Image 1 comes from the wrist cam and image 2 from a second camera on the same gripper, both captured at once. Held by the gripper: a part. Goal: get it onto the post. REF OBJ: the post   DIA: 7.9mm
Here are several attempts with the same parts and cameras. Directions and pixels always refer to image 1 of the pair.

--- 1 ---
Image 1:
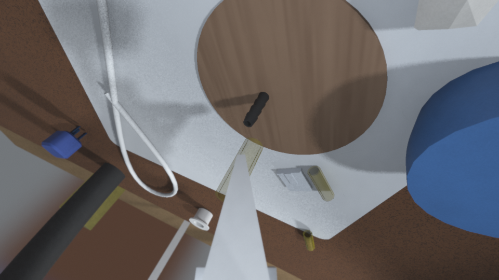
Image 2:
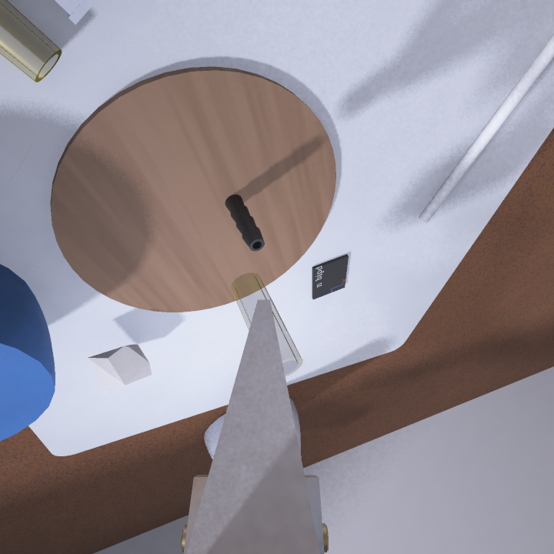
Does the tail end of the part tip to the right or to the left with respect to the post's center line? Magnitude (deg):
0°

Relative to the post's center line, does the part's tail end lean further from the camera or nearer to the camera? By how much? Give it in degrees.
0°

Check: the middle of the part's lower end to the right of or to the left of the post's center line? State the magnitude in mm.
Right, 9.2 mm
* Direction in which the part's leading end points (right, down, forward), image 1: [0.38, -0.69, 0.62]

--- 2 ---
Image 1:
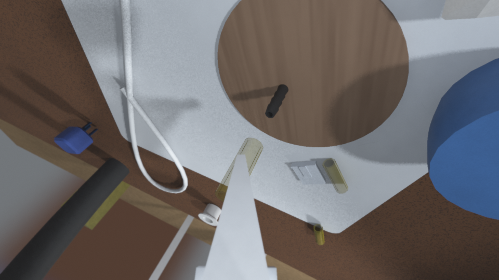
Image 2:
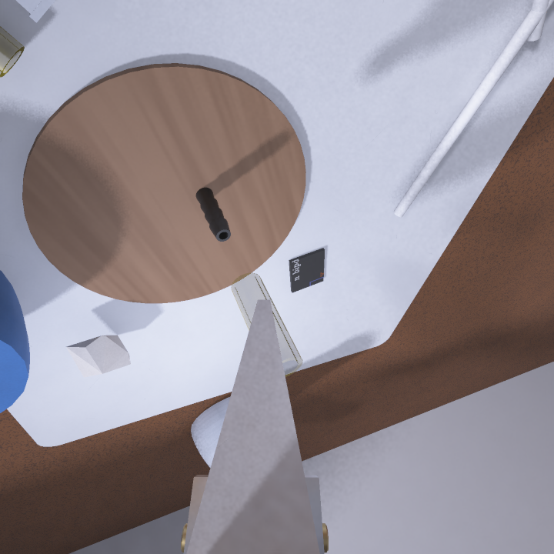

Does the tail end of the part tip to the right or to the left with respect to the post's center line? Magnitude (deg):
0°

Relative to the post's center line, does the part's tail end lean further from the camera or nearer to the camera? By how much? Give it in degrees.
0°

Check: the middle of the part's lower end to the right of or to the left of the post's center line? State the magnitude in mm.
0.0 mm
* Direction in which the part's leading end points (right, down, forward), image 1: [0.38, -0.69, 0.62]

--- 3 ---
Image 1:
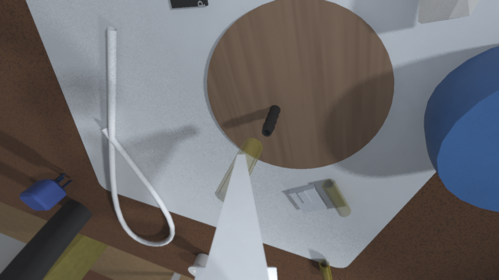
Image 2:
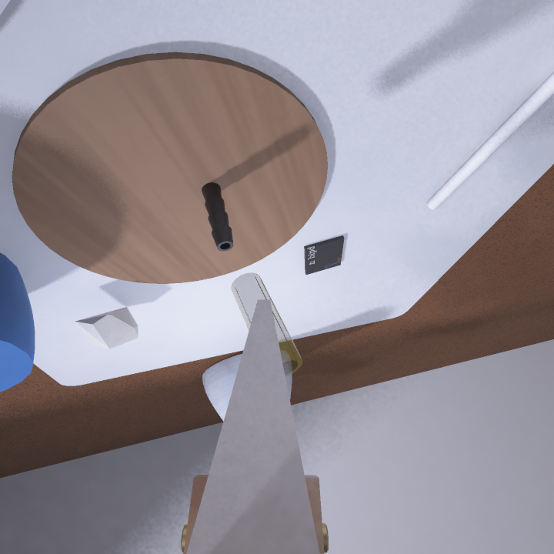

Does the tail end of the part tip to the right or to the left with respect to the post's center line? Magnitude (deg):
Left, 4°

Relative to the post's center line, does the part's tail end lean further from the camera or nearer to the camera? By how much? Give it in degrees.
Further, 12°

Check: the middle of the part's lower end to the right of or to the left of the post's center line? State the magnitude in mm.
Left, 4.3 mm
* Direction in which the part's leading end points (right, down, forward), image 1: [0.38, -0.69, 0.62]
